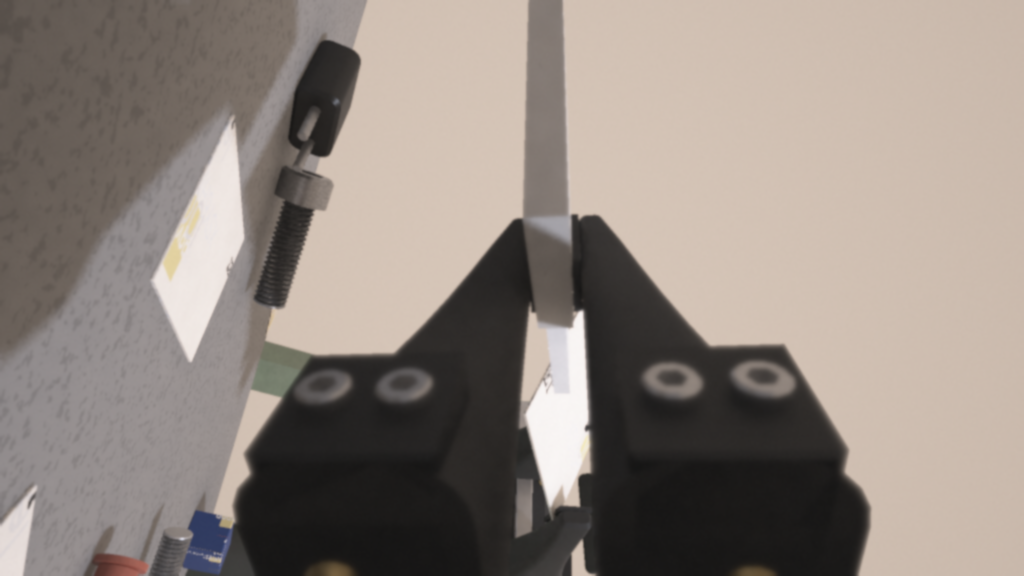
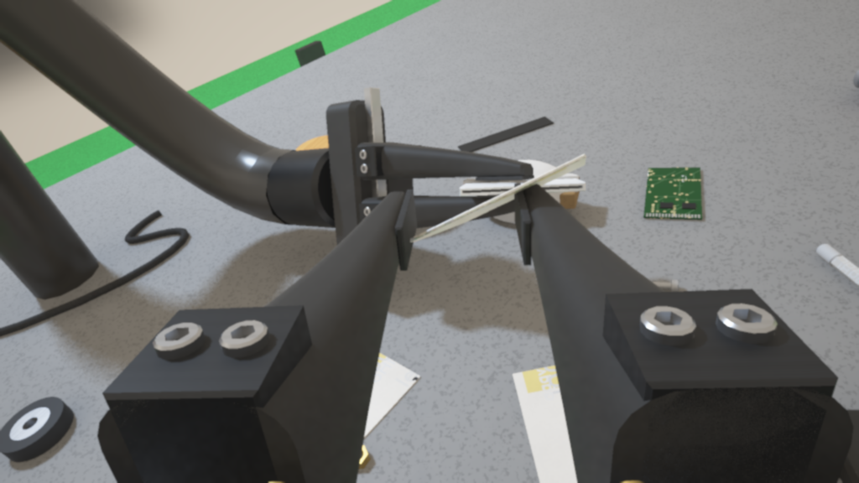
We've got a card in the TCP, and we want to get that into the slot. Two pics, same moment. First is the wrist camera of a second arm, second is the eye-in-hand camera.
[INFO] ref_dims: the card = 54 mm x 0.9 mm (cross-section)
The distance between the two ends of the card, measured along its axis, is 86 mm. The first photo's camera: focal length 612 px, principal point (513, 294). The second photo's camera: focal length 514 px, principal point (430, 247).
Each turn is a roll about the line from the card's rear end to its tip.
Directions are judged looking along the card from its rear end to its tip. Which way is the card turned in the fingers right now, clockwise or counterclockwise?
counterclockwise
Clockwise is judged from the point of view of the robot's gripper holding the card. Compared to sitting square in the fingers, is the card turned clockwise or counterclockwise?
counterclockwise
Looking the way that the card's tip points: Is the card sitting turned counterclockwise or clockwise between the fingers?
counterclockwise
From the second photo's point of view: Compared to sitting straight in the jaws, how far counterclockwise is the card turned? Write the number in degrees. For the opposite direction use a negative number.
23
